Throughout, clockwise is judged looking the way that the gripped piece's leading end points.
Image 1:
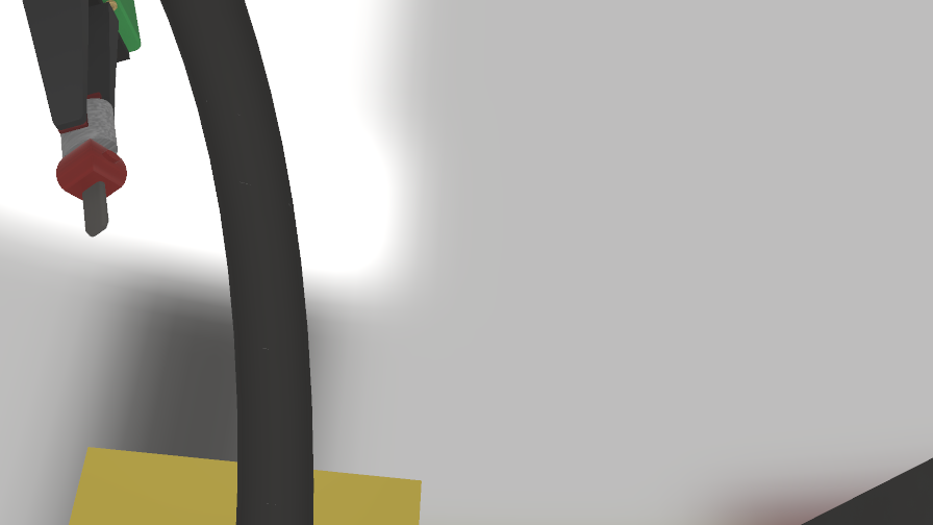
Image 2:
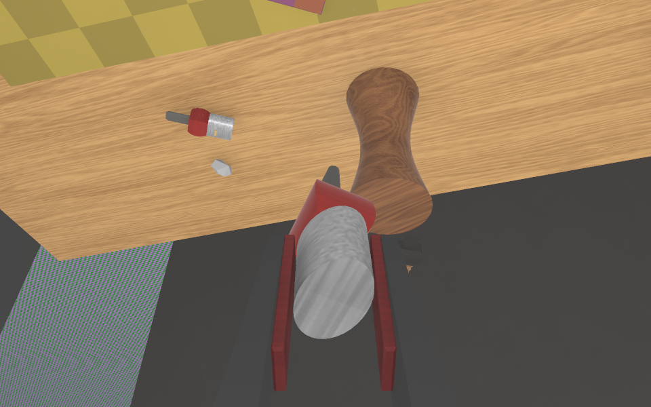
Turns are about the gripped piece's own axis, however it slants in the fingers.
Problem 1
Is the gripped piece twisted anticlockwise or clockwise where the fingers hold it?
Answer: Clockwise

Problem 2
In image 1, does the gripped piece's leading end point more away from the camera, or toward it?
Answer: Toward
